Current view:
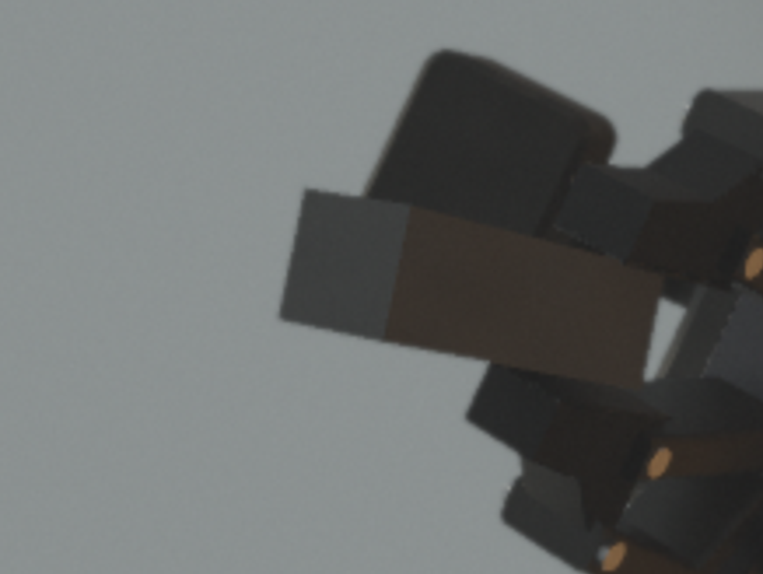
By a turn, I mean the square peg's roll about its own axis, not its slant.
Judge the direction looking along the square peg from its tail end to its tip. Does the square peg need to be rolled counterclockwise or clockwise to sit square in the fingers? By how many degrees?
Counterclockwise, 16°
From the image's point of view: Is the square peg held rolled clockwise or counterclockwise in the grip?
Counterclockwise
